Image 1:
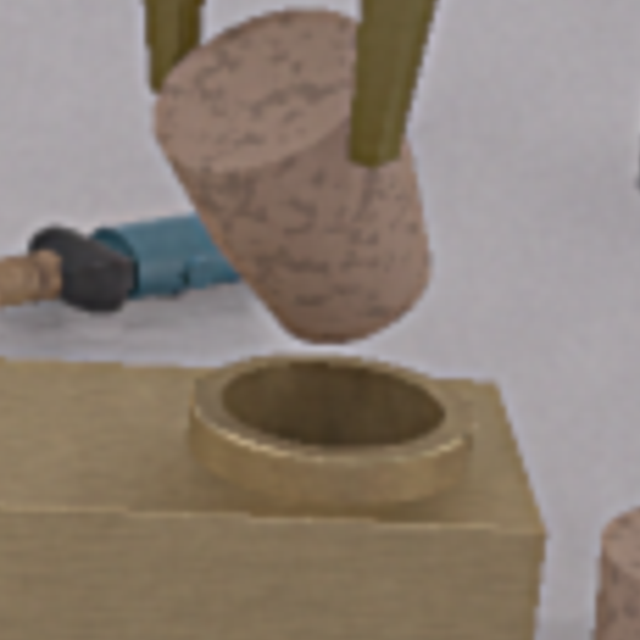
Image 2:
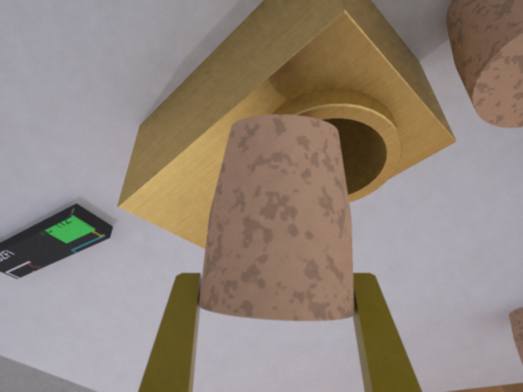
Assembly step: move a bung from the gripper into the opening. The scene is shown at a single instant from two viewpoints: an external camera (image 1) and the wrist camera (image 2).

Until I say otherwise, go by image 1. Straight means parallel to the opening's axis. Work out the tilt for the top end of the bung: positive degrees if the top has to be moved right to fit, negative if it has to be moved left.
+22°
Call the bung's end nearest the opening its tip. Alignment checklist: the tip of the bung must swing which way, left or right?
left
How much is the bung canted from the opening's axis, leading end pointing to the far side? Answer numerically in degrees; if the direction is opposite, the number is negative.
+24
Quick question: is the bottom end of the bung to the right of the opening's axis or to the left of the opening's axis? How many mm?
1 mm right
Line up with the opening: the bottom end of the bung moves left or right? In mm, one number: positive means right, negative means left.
-1
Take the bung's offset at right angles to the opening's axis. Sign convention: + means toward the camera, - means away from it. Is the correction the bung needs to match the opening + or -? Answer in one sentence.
The correction is +.
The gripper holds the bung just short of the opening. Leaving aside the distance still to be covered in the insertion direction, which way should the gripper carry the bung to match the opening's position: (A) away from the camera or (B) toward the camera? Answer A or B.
B
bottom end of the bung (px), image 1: (352, 284)
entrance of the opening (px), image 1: (332, 404)
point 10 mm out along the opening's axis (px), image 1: (338, 338)
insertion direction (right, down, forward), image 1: [-0.06, 0.92, 0.40]
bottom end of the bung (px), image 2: (284, 132)
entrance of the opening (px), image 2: (328, 163)
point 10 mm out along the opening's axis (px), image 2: (333, 189)
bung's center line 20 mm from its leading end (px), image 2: (280, 218)
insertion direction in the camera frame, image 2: [-0.02, -0.77, 0.64]
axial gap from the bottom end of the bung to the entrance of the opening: 9 mm
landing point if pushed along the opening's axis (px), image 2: (282, 106)
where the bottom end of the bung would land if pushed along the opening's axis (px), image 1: (346, 344)
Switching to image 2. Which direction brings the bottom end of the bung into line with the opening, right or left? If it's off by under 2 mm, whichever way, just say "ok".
right
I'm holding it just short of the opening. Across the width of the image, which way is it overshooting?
To the left.
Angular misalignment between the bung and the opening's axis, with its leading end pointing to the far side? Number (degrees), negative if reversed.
-31
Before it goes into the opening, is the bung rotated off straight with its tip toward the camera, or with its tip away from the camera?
It's rotated with its tip toward the camera.
